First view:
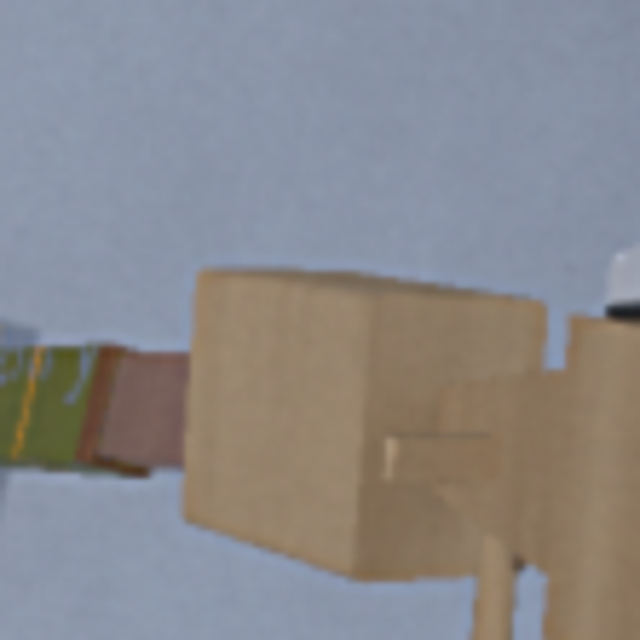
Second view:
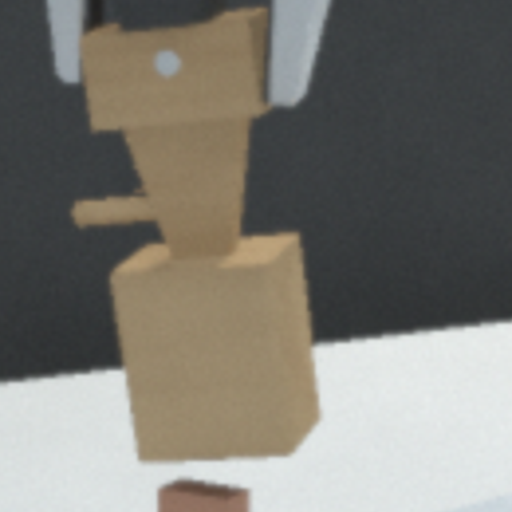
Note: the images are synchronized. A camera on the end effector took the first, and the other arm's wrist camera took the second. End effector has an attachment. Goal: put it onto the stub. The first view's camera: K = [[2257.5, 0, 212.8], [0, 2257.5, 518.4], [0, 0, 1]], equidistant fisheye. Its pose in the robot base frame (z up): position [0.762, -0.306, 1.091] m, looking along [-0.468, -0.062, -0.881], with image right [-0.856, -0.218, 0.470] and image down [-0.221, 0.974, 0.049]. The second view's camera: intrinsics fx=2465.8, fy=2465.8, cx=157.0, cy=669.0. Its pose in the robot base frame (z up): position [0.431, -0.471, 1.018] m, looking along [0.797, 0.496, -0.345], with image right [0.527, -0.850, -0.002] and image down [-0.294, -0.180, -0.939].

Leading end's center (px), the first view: (271, 395)
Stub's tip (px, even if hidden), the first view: (312, 414)
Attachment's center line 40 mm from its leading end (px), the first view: (619, 479)
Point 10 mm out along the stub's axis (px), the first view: (380, 415)
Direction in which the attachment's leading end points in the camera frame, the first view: [-0.52, -0.17, 0.84]
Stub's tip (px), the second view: (204, 488)
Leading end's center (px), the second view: (230, 441)
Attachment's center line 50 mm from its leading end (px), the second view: (172, 18)
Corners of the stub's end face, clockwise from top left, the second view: (158, 487), (181, 477), (250, 488), (227, 499)
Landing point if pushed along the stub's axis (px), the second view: (230, 475)
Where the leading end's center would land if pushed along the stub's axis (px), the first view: (244, 395)

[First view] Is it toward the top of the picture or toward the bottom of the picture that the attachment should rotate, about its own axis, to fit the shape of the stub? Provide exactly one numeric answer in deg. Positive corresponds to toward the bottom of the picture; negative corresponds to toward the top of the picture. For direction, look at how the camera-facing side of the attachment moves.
-14

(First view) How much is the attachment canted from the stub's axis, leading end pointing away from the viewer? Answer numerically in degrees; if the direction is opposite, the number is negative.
-3

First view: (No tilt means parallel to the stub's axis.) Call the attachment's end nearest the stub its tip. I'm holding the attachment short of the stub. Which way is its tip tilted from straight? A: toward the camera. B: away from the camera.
A

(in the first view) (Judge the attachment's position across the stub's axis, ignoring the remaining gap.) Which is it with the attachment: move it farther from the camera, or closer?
Move it farther from the camera, 6.2 mm.

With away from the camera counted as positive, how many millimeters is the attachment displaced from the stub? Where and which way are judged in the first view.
-6.2 mm

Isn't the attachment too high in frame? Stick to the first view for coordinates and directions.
Yes

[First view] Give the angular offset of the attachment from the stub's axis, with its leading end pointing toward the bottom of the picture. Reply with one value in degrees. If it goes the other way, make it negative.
-7
